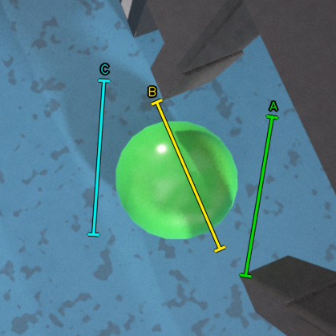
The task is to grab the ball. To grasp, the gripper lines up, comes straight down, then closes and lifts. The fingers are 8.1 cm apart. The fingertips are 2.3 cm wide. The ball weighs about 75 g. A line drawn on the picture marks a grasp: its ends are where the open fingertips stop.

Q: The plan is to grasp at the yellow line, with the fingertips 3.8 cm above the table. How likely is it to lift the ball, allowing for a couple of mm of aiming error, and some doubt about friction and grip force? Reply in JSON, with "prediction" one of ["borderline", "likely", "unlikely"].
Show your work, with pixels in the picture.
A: Open fingertips: (156, 102) and (220, 249)
Way in: clear.
The fingers overlap it by 2.4 cm from their tips.
Width at the pads: 5.9 cm
Once gripped, the pads press on it about 10° from head-on.
Weight: about 75 g
Center of mass: (173, 179), 0.6 cm horizontally from the middle of where it's gripped
The pads can hold that.
Answer: {"prediction": "likely"}
